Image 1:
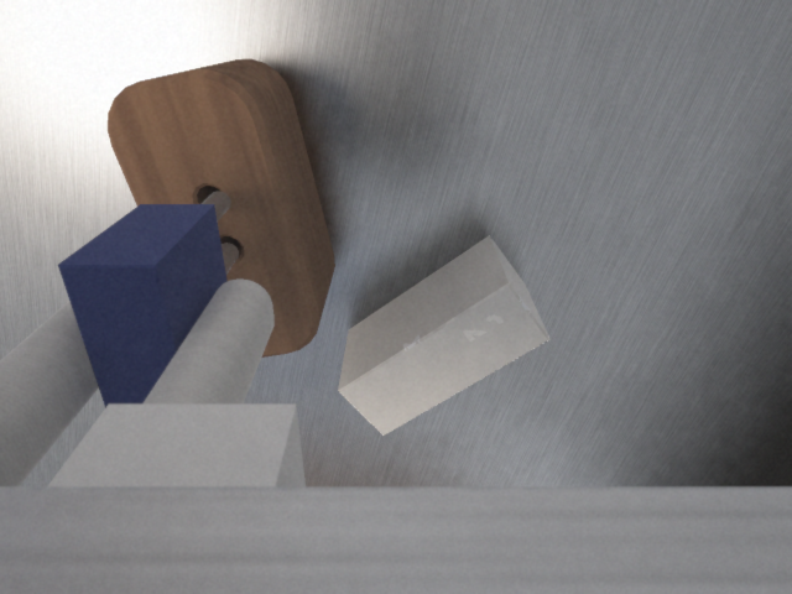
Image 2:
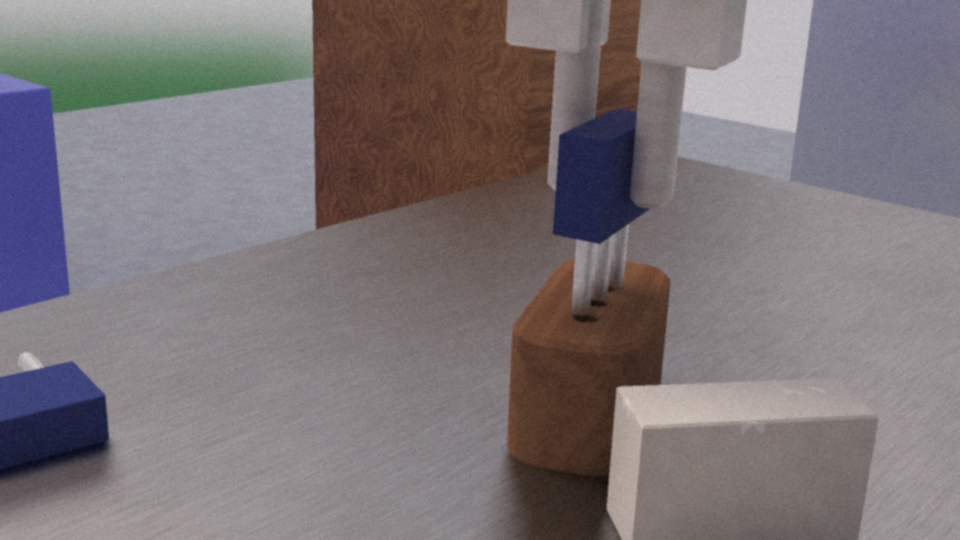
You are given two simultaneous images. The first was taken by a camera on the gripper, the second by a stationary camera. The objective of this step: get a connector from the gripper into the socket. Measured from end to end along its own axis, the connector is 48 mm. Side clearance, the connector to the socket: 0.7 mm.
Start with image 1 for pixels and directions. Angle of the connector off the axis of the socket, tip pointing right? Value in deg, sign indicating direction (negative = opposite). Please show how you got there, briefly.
Tip at (228,252)
30 mm back along its center line: (180,319)
If it were straight, that would be at (178,318)
The difference has a component of 2.1 px right
At about 5.59 px/mm, that's 2.1 / 5.59 = 0.4 mm
Its rear end leans asin(0.4 / 30) = 1° that way, so its tip points left
Answer: -1
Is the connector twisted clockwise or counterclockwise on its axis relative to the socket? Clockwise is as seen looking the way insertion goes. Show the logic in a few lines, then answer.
Across its tip, its midline runs from (219,252) to (237,252)
Matched to the socket, that would run from (219,254) to (237,250)
So it's rolled about 11° clockwise
Answer: clockwise
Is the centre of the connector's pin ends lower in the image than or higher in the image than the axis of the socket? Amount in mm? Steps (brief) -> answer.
Tip at (228,252), socket at (227,249)
Gap along the axis ≈ 1.3 mm
Pushed straight in, it lands at (230,250)
Its miss has a component of 0.4 px down in the image
Scale that way ≈ 4.07 px/mm
Offset = 0.4 / 4.07 = 0.1 mm
Answer: lower, 0.1 mm
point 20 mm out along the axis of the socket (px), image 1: (197,288)
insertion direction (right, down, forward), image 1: [0.01, -0.46, 0.89]
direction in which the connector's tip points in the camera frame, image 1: [0.00, -0.47, 0.88]
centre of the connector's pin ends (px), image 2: (598,297)
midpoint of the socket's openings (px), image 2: (596,301)
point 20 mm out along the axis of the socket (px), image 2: (601,230)
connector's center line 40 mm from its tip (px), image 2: (610,152)
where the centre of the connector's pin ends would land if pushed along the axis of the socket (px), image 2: (597,302)
